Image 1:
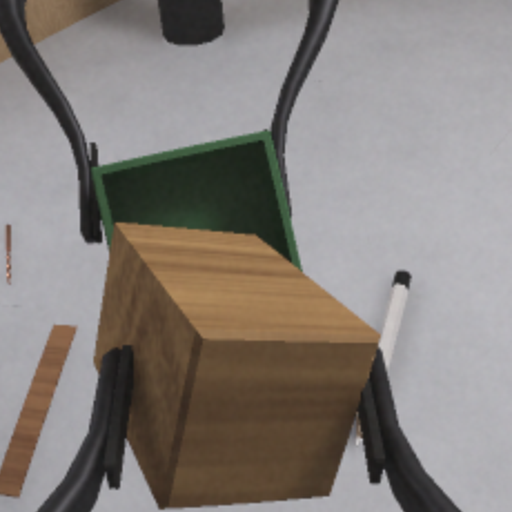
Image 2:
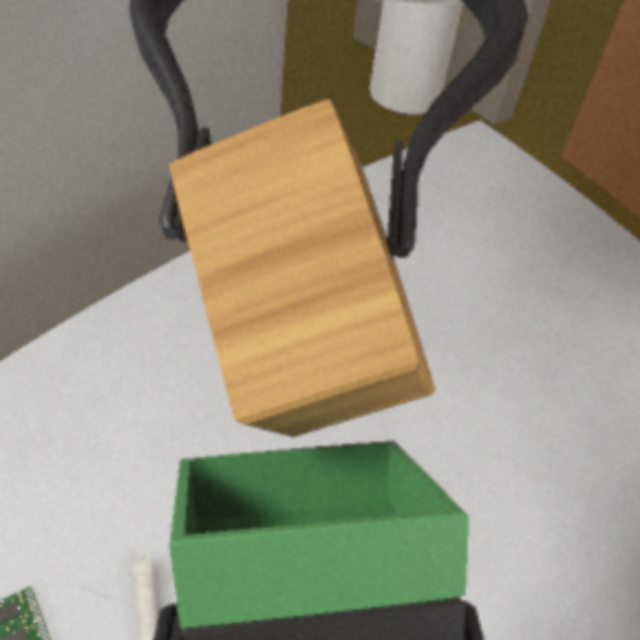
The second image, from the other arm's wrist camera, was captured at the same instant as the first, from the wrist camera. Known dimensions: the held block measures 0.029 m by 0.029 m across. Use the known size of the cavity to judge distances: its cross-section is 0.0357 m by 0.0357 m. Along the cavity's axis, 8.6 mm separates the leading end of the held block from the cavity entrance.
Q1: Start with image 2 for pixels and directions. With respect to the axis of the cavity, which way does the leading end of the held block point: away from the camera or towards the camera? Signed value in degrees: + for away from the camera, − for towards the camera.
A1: -23

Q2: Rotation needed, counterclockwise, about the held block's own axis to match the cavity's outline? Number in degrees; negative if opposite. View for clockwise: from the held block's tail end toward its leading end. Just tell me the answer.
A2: 20

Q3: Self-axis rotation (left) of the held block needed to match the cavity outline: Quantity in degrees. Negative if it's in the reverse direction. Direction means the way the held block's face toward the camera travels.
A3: -20

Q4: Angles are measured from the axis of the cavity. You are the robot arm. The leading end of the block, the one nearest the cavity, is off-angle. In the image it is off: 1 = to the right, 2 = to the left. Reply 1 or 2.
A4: 1

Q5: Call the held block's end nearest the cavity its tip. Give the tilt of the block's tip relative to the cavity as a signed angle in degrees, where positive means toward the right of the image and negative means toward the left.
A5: +13°

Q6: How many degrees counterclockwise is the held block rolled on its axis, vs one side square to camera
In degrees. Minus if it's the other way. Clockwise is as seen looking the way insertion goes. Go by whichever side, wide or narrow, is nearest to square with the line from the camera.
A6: -10

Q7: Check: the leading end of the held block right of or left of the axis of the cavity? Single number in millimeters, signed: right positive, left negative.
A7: 7.4

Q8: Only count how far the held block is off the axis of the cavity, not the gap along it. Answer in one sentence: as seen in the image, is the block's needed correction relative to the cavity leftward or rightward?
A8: Its needed correction is leftward.

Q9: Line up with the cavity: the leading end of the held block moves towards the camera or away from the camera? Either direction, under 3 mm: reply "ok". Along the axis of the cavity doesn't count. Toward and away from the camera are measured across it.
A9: towards

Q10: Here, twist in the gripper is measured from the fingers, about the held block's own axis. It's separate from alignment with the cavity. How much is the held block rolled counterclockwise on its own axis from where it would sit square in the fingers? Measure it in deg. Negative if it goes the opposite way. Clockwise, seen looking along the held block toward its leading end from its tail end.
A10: -14

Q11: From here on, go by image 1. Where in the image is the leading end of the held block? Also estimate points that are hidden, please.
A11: (172, 296)

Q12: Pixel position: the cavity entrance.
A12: (201, 237)

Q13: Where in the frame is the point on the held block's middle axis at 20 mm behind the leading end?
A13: (206, 340)

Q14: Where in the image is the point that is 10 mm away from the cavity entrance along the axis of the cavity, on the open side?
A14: (206, 235)

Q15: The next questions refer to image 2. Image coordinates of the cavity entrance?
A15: (302, 481)

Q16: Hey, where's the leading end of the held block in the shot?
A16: (346, 408)

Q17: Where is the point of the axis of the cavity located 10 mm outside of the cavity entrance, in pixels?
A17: (299, 417)

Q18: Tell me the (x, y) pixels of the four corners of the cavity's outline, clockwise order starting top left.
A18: (189, 460), (387, 442), (451, 509), (183, 535)

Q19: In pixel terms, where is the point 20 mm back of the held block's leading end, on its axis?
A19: (314, 298)

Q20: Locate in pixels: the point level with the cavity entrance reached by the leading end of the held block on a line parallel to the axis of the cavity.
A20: (348, 457)

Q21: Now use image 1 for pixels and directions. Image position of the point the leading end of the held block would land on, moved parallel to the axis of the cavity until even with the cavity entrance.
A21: (170, 295)

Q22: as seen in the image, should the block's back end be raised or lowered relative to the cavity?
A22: it should be raised.

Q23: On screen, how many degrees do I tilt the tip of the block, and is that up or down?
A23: 21°, down
